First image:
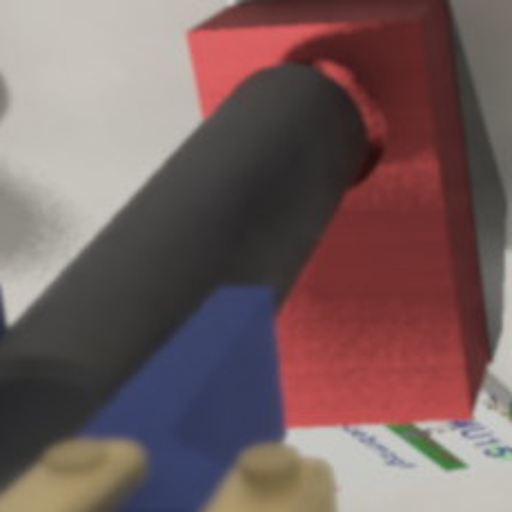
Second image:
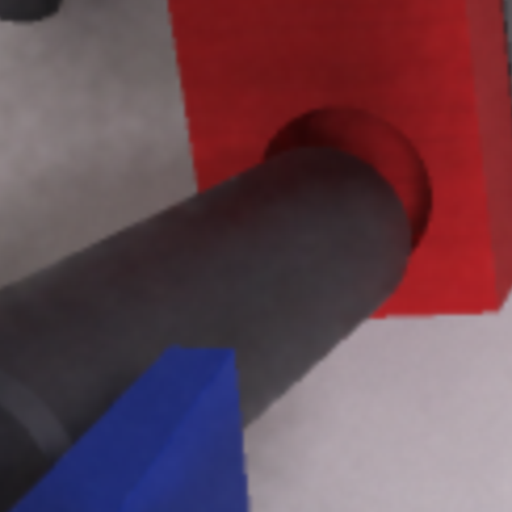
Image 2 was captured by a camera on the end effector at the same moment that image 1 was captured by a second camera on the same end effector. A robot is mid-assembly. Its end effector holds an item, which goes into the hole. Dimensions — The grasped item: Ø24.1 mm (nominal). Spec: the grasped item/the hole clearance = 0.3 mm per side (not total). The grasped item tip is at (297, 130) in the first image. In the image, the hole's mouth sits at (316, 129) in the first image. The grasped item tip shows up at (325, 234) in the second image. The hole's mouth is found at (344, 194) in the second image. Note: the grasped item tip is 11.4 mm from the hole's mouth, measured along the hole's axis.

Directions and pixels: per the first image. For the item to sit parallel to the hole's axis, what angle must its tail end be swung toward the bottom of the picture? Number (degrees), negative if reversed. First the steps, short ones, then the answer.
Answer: Leading end at (297, 130)
50 mm back along its center line: (212, 247)
If it were straight, that would be at (201, 230)
The difference has a component of 17.7 px toward the bottom of the picture
At about 7.0 px/mm, that's 17.7 / 7.0 = 2.5 mm
Its tail end leans asin(2.5 / 50) = 3° that way, so its leading end points toward the top of the picture
So: -3
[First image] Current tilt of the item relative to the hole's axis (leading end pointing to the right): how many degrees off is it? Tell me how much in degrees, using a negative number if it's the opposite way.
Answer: -1
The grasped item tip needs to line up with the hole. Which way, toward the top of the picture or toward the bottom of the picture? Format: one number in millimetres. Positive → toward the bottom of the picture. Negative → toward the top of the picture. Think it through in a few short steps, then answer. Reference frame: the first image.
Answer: Leading end at (297, 130), hole at (316, 129)
Gap along the axis ≈ 11.4 mm
Pushed straight in, it lands at (314, 113)
Its miss has a component of 16.0 px toward the top of the picture
Scale that way ≈ 5.56 px/mm
Offset = 16.0 / 5.56 = 2.9 mm
So: 2.9
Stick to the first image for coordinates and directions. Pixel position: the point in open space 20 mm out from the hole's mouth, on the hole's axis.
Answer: (286, 162)
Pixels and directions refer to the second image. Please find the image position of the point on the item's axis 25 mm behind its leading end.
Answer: (265, 274)
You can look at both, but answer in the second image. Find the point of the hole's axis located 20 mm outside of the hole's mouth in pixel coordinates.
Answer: (305, 228)
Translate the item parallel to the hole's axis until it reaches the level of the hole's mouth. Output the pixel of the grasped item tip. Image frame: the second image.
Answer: (346, 214)
